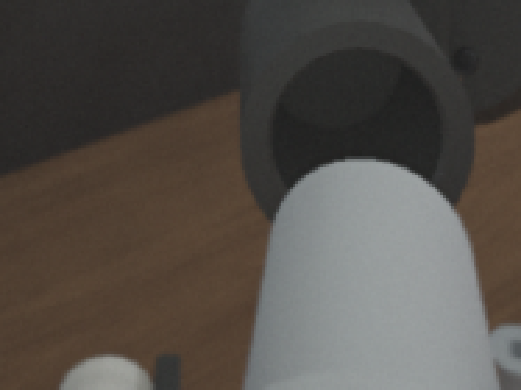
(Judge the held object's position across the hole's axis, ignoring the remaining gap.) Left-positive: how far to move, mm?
-2 mm

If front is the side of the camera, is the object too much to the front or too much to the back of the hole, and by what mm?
Too much to the back, 2 mm.

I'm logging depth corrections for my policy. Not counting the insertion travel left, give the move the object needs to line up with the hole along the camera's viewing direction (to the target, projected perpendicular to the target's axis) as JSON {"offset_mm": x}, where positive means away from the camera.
{"offset_mm": -2}

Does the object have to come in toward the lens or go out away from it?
in

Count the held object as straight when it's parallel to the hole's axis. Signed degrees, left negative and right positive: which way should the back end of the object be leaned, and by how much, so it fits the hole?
+10°

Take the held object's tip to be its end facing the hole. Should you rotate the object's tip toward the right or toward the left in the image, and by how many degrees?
Toward the left, 10°

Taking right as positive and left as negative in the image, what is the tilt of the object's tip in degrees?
10°
